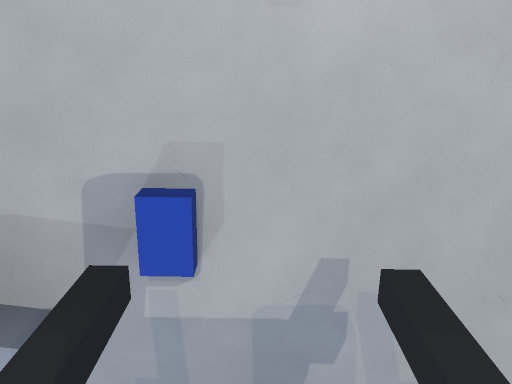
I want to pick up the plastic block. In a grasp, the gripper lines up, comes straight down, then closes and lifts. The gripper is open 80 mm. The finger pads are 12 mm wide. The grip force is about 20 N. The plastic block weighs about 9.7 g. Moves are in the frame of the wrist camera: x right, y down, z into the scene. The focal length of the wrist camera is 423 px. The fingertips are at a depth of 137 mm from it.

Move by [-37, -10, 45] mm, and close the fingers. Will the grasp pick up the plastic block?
Yes

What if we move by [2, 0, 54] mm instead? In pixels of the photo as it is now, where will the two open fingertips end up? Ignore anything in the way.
[170, 255] and [348, 258]

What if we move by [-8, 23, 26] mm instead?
[128, 327] and [336, 330]

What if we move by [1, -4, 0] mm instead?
[133, 270] and [381, 273]

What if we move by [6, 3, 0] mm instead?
[150, 291] and [397, 294]
